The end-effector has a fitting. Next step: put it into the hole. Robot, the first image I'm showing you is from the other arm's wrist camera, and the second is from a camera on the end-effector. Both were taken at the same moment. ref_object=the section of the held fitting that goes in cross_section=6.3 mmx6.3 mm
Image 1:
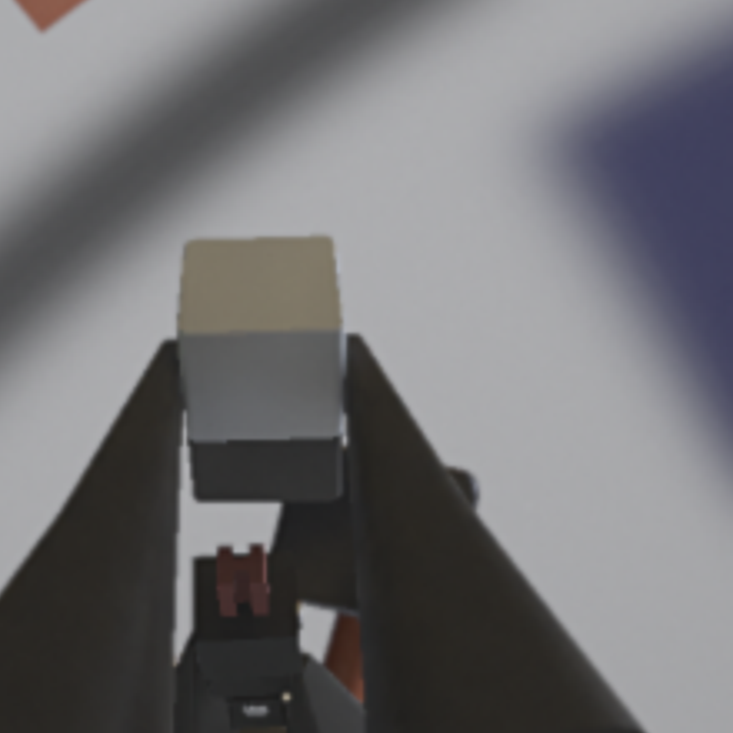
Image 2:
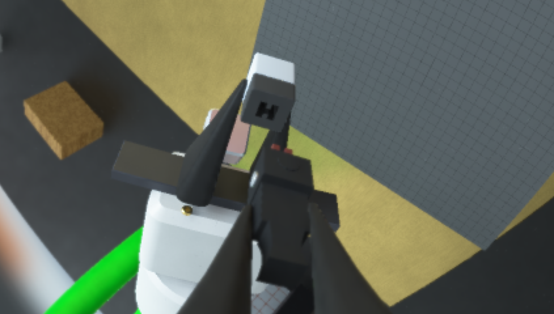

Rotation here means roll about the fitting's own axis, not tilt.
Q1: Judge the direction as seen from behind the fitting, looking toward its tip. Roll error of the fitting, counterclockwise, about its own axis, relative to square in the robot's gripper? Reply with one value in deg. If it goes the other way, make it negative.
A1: -22.6
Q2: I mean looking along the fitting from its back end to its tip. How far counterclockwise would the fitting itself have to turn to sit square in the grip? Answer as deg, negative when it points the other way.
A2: 22.6
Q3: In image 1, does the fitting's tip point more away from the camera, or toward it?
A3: Toward
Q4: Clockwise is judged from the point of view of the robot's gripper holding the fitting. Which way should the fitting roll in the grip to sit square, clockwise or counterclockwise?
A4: Counterclockwise
